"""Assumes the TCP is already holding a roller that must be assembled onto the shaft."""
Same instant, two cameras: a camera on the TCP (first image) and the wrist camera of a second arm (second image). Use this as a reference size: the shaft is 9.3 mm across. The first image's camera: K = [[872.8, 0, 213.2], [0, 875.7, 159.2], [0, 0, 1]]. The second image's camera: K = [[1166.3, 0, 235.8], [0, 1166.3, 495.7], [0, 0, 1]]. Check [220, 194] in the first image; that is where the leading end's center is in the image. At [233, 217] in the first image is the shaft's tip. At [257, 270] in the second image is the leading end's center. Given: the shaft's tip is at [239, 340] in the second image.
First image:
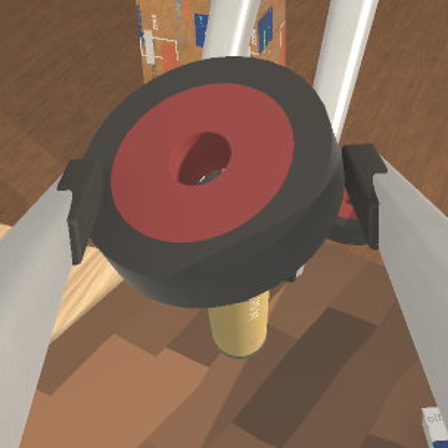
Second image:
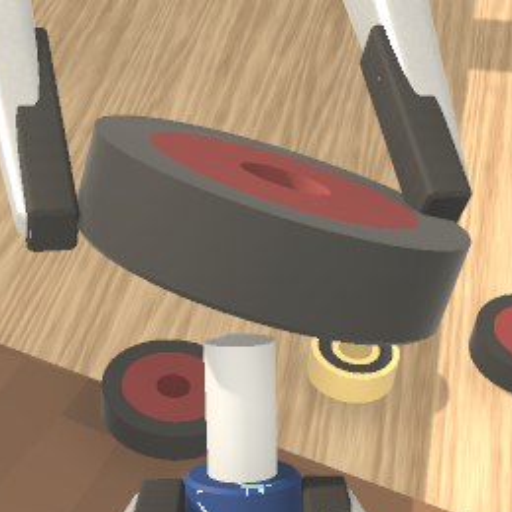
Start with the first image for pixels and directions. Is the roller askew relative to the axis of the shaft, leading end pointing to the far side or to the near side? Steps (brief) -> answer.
Leading end at [220, 194]
10 mm back along its center line: [203, 164]
If it were straight, that would be at [218, 172]
The difference has a component of 10.2 px to the far side
At about 5.05 px/mm, that's 10.2 / 5.05 = 2.0 mm
Its tail end leans asin(2.0 / 10) = 12° that way, so its leading end points to the near side
Answer: Near side
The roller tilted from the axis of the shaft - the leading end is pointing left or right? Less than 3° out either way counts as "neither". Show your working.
Leading end at [220, 194]
10 mm back along its center line: [203, 164]
If it were straight, that would be at [218, 172]
The difference has a component of 14.6 px left
At about 5.57 px/mm, that's 14.6 / 5.57 = 2.6 mm
Its tail end leans asin(2.6 / 10) = 15° that way, so its leading end points right
Answer: Right
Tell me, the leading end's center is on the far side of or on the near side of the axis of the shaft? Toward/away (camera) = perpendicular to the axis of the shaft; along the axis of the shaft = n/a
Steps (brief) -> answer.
The first image: leading end at [220, 194], shaft at [233, 217]
The second image: leading end at [257, 270], shaft at [239, 340]
Let g be the gap along the axis, d the offset away from the first image's camera, and s the offset to the right in the first image
s ≈ -2.3 mm
In the first image it looks 4.5 mm out along the axis: 0.37 g + 0.93 d + 0.02 s = 4.5
In the second image it looks 8.8 mm out along the axis: 0.98 g - 0.18 d - 0.05 s = 8.8
Solving: g = 9.1 mm, d = 1.3 mm
Answer: Far side
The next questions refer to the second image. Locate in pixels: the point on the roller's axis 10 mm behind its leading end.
[281, 193]
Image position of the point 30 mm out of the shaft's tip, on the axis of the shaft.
[233, 95]
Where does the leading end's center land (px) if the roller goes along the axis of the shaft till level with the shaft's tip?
[258, 340]
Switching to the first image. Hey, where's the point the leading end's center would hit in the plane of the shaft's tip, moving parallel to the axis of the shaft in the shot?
[221, 212]
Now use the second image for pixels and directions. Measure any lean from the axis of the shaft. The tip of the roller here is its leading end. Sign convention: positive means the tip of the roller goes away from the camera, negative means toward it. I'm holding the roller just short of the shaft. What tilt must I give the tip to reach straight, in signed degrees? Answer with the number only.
-7
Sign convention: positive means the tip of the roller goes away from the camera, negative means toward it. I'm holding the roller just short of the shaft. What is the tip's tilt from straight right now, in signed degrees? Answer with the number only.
7
